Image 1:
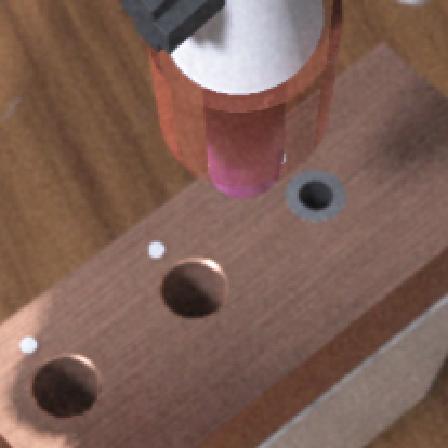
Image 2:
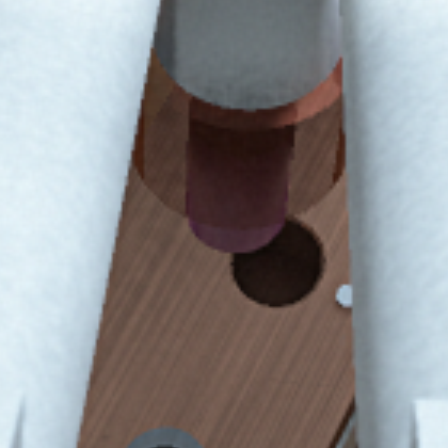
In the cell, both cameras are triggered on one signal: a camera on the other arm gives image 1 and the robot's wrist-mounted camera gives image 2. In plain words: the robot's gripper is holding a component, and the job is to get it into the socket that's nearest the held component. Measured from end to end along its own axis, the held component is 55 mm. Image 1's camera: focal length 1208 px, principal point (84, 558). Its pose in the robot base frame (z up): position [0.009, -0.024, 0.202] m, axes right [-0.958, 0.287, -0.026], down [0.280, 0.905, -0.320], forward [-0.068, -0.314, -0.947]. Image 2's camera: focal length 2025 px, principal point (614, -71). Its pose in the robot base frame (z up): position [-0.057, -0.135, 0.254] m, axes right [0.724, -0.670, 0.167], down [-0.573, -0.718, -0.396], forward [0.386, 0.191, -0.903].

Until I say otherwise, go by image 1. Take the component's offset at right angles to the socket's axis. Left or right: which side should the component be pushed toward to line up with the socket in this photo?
left

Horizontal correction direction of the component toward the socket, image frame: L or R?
L

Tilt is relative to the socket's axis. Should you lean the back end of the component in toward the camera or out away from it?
away

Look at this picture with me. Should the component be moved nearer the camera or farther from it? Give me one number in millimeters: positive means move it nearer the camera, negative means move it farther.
+1 mm

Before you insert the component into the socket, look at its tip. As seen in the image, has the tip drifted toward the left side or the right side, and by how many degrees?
The right side, 5 degrees

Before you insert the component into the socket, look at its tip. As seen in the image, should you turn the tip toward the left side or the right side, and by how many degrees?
The left side, 5 degrees
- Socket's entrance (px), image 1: (194, 288)
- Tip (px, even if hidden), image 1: (245, 165)
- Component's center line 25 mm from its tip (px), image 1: (243, 36)
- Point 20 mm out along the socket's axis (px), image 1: (204, 193)
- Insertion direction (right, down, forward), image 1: [0.03, 0.32, 0.95]
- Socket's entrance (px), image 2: (276, 261)
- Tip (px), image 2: (236, 211)
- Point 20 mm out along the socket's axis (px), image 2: (280, 202)
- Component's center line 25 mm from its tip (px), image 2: (247, 46)
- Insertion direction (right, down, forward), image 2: [-0.17, 0.40, 0.90]
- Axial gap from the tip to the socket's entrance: 24 mm
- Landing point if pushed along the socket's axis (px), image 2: (236, 282)
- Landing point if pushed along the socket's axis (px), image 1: (226, 285)

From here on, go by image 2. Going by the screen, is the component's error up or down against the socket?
The error is down on the screen.
